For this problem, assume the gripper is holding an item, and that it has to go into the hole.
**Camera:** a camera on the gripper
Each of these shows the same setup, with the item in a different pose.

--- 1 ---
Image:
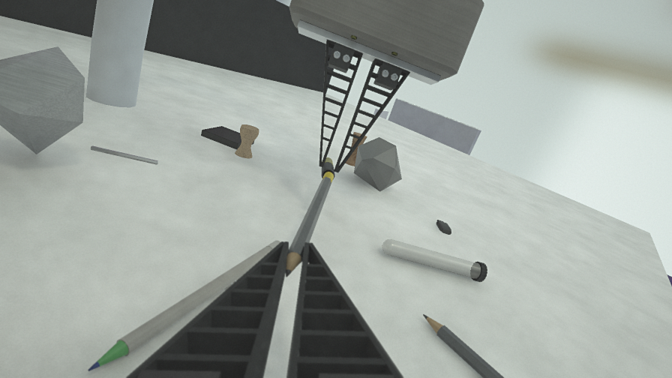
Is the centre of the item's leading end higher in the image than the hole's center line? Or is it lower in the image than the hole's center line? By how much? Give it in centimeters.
Higher, 0.18 cm

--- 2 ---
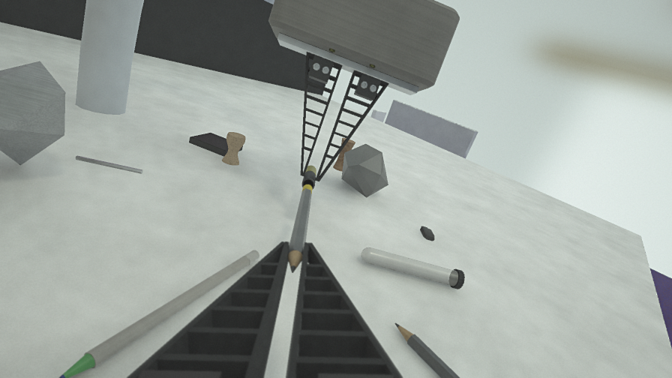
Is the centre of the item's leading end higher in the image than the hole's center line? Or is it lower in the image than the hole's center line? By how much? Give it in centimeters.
0.00 cm

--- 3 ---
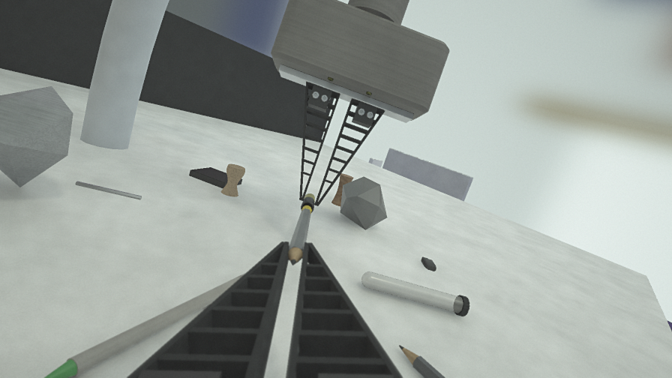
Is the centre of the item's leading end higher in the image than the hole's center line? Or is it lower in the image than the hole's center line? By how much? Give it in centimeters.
Lower, 0.01 cm

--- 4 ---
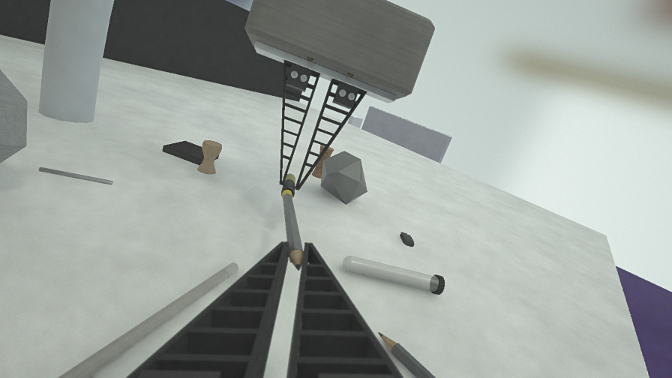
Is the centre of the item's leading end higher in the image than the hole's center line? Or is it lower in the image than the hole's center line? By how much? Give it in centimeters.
Higher, 0.23 cm

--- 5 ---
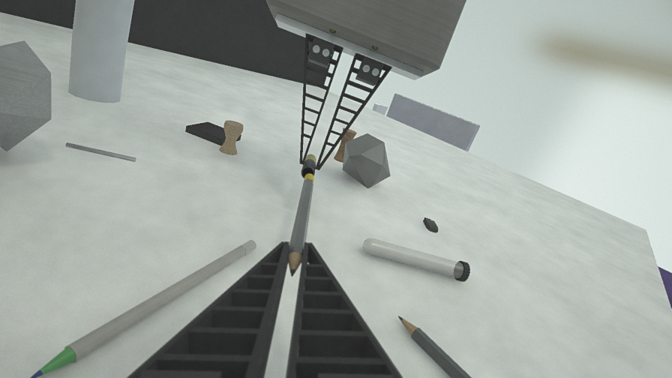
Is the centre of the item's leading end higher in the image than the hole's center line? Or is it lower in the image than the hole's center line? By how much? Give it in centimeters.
Lower, 0.27 cm

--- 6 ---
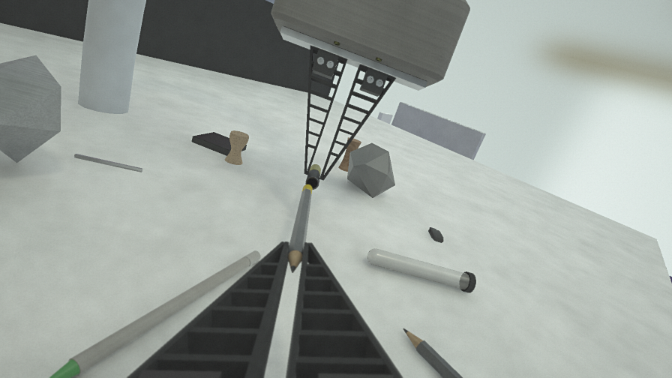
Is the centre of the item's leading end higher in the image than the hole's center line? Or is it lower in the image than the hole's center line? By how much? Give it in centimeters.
Lower, 0.36 cm

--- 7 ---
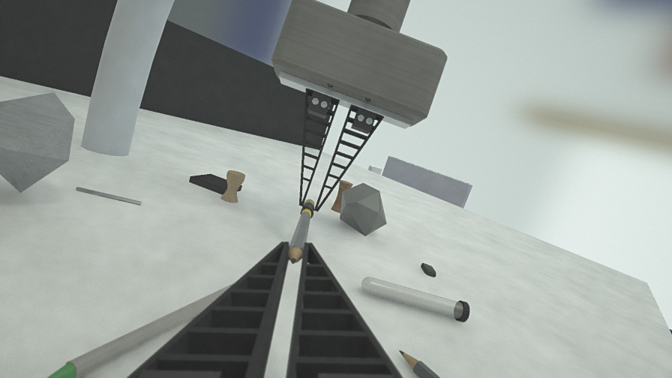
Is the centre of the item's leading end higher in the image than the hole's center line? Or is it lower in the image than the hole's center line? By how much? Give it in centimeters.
Higher, 0.14 cm

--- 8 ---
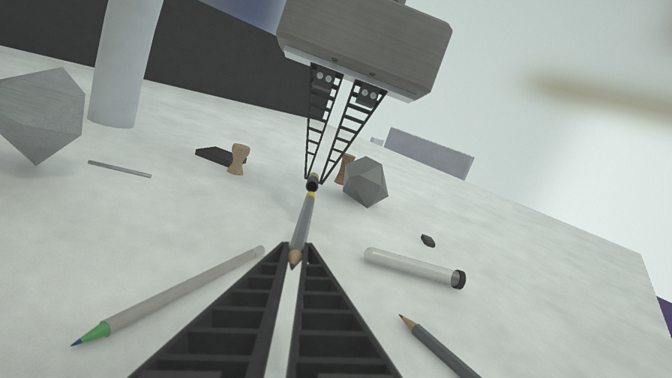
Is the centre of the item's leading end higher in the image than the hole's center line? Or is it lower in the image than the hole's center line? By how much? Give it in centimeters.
Lower, 0.41 cm
